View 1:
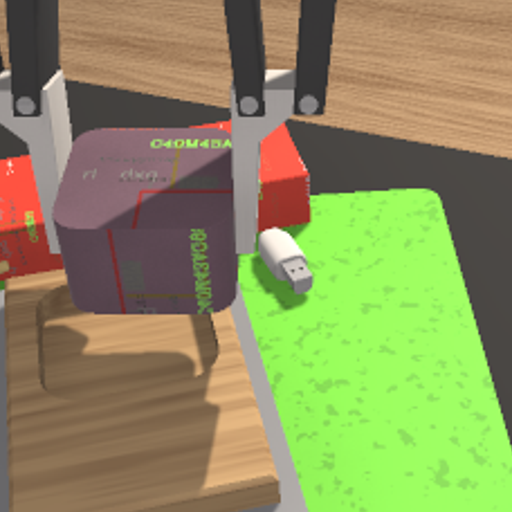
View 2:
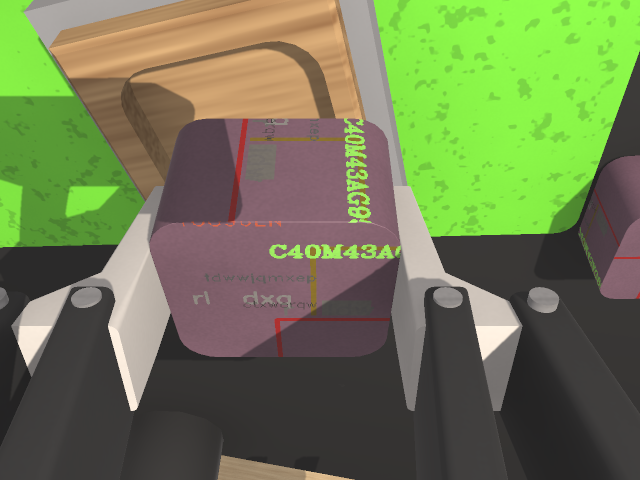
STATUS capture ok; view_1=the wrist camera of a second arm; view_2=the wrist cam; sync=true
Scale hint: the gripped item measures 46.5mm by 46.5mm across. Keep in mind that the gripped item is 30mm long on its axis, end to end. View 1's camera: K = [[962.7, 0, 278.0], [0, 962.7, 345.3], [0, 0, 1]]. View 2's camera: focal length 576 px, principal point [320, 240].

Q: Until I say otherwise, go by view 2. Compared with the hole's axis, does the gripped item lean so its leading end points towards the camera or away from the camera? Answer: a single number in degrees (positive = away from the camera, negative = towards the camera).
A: -1

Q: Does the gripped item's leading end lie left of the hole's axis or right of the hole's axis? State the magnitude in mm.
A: 13.0 mm right

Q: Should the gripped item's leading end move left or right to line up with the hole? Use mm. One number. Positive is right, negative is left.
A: -13.0

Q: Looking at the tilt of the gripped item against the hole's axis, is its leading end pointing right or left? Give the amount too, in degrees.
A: 2° left

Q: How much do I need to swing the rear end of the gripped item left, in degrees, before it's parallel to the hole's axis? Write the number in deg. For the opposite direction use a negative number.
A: 2

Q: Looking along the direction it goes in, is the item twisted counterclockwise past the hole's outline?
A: No.

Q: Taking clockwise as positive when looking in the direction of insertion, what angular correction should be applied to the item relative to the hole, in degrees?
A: -14°

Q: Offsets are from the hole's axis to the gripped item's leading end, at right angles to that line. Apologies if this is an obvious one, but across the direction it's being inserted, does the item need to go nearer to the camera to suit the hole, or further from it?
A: further
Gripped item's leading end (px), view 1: [159, 259]
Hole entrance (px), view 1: [124, 328]
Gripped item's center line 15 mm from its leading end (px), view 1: [154, 218]
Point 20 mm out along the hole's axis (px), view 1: [114, 278]
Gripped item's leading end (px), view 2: [285, 197]
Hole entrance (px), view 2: [241, 143]
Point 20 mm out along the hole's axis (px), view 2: [231, 193]
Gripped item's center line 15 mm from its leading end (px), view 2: [282, 245]
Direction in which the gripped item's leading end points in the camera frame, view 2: [0.00, -0.75, 0.66]
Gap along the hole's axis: 24.3 mm
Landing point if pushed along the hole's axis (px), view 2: [292, 136]
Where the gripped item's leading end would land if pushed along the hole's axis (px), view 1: [170, 321]

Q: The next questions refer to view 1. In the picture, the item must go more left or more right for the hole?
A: More left

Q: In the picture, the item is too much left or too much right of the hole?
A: Too much right
